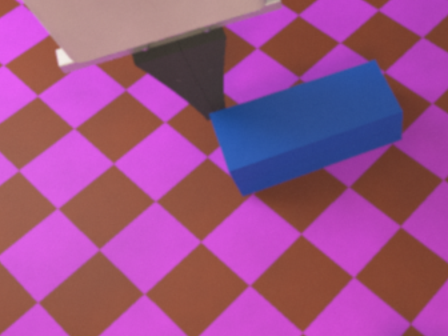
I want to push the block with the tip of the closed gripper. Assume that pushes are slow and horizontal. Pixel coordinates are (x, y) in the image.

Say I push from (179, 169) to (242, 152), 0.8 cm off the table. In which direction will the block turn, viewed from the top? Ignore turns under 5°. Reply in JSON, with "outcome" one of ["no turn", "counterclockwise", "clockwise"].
{"outcome": "no turn"}
